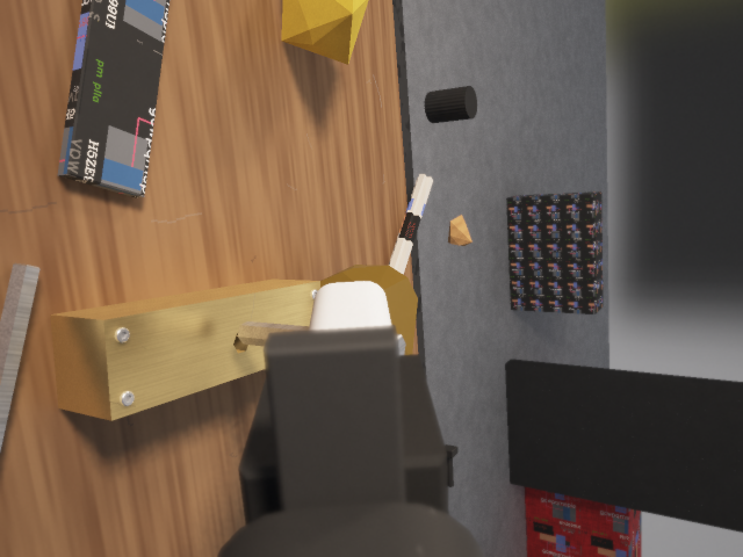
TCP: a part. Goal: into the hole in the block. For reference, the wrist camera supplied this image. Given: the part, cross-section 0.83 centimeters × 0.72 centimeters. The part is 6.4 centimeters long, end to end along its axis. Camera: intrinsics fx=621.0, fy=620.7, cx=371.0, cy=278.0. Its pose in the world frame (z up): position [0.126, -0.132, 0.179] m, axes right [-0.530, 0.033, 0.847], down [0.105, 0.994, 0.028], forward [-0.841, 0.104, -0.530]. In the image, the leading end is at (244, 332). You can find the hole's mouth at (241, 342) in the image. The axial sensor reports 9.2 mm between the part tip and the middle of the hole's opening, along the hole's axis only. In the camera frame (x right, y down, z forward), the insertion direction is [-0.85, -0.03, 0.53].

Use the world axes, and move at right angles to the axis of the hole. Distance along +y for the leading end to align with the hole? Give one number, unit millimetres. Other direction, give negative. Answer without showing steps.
6
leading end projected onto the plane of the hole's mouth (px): (225, 330)
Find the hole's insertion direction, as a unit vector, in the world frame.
[0.00, 0.00, -1.00]
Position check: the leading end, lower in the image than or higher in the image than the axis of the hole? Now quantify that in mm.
4 mm higher
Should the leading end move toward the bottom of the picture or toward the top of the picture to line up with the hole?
down
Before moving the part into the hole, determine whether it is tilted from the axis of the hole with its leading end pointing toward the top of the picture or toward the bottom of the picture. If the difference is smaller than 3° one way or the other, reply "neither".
neither
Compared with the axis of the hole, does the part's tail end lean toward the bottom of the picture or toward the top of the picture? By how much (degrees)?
0.0°
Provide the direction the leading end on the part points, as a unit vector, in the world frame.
[0.00, 0.00, -1.00]
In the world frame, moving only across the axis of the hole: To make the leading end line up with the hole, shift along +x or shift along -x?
-x
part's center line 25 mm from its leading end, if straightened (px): (299, 338)
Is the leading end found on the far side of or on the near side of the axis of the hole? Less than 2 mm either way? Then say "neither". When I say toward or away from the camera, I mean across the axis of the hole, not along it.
near side
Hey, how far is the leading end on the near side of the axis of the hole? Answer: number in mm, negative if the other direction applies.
9
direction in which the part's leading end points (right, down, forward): [-0.85, -0.03, 0.53]
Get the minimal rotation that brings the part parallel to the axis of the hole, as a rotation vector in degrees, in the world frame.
[0, 0, 0]
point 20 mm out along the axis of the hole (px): (282, 346)
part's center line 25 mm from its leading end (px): (299, 337)
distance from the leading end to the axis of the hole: 10 mm
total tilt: 0.1°
